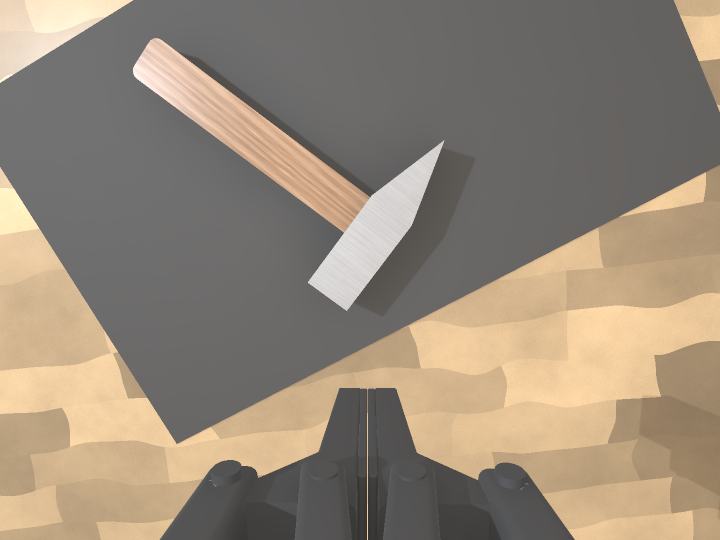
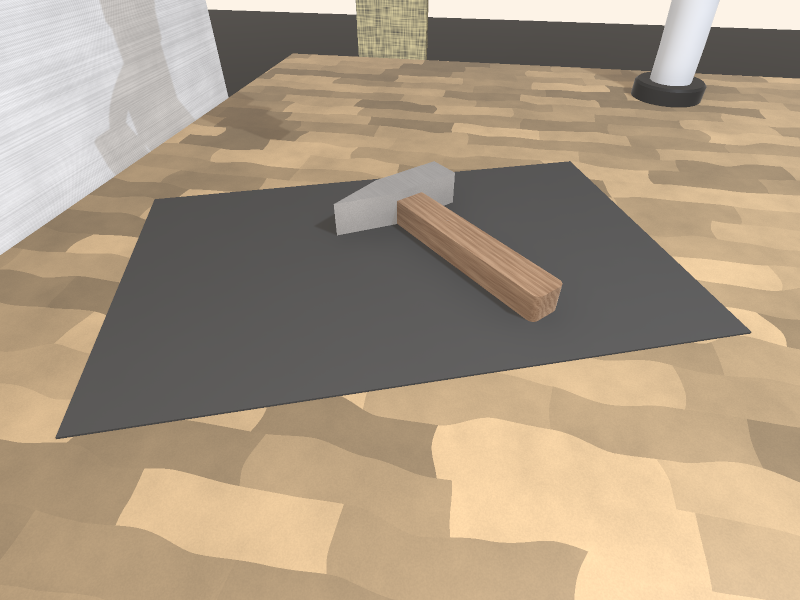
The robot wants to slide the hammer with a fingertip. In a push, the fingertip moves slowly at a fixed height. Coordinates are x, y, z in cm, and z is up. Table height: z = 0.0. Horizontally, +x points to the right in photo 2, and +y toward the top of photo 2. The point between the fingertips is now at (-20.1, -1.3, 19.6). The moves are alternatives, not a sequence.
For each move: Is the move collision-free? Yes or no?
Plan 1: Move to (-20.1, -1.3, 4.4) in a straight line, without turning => Yes
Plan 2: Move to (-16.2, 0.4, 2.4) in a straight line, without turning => Yes
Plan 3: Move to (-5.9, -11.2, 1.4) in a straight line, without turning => Yes
